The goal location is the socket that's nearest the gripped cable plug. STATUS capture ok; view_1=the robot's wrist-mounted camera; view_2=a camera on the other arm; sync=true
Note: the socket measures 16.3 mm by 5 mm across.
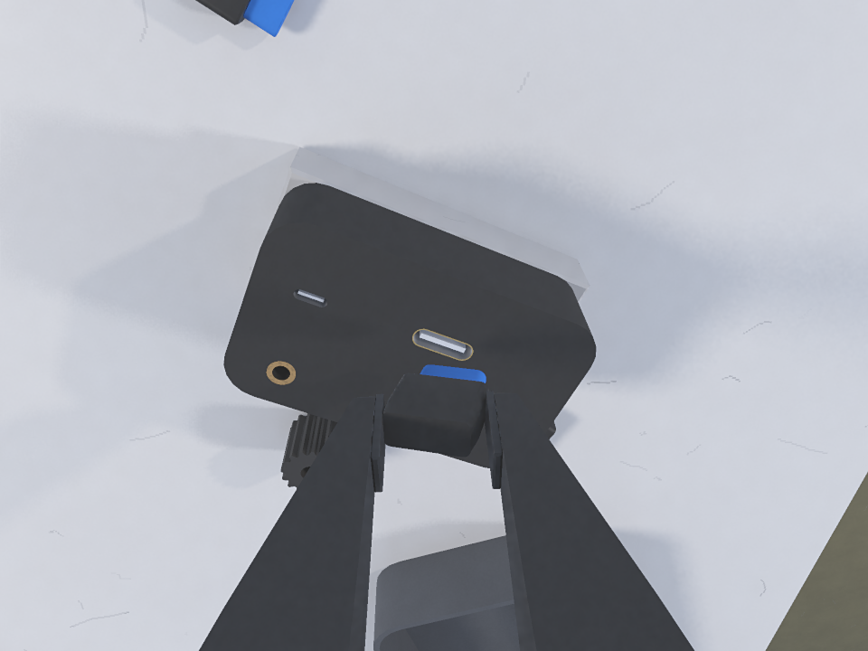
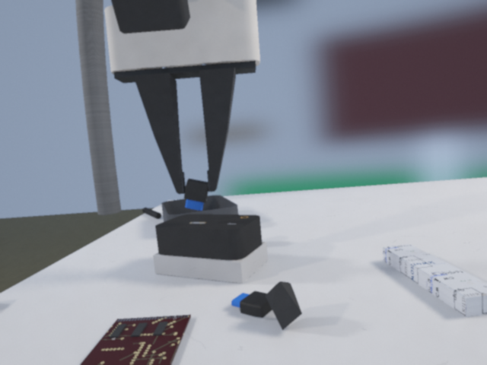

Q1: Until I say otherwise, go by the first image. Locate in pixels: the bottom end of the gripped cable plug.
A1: [454, 375]

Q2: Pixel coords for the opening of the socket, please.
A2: [442, 344]

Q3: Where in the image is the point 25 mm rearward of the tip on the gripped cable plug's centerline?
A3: [427, 430]

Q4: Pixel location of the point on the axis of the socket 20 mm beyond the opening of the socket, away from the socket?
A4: [446, 392]

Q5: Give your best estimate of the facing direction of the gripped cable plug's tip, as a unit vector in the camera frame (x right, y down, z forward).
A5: [0.26, -0.39, 0.88]

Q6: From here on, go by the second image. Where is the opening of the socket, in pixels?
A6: [197, 222]

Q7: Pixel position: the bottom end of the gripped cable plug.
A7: [193, 208]

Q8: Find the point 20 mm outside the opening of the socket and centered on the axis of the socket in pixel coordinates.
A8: [195, 201]

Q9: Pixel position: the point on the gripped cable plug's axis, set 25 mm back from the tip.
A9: [198, 182]

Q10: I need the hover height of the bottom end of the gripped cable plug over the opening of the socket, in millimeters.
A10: 13.7 mm

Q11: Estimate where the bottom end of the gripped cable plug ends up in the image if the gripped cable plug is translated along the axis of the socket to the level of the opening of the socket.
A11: [195, 223]

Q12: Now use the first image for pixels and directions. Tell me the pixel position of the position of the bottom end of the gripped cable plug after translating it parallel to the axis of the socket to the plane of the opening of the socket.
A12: [451, 343]

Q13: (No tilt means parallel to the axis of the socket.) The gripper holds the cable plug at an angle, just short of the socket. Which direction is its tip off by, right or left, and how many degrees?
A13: Right, 16 degrees

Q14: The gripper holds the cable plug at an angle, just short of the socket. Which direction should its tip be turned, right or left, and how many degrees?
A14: Left, 16 degrees

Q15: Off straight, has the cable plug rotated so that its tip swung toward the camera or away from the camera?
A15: Away from the camera

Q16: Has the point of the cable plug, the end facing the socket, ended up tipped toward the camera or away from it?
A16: Away from it

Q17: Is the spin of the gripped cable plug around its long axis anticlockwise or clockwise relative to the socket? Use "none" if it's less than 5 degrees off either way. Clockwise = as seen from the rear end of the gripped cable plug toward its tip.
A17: anticlockwise

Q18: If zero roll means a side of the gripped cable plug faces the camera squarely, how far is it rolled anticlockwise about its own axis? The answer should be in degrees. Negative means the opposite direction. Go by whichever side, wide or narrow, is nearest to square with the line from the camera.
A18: 22

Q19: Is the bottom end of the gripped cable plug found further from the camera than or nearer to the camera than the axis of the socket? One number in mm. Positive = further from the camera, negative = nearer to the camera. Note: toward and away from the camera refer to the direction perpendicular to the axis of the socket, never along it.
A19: -0.1
